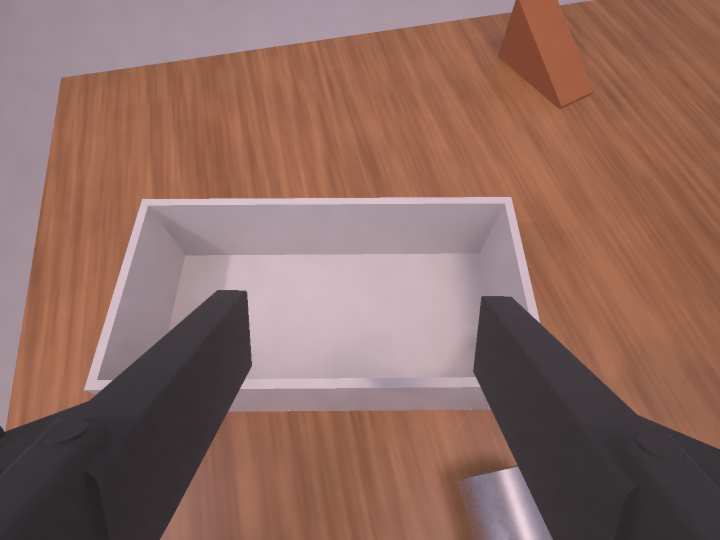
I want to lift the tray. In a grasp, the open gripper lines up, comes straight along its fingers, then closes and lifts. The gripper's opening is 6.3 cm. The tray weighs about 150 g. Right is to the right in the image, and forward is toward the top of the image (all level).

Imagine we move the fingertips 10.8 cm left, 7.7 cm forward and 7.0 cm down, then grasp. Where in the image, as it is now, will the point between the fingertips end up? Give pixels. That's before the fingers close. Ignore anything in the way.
(151, 237)

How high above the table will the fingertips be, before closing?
4.3 cm

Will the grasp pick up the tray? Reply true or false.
true

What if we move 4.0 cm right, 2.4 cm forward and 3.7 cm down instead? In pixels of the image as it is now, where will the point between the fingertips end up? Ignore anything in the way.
(465, 305)

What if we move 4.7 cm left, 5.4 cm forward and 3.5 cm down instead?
(248, 236)

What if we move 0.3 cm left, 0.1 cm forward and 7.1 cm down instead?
(355, 386)

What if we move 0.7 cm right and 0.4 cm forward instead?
(387, 320)
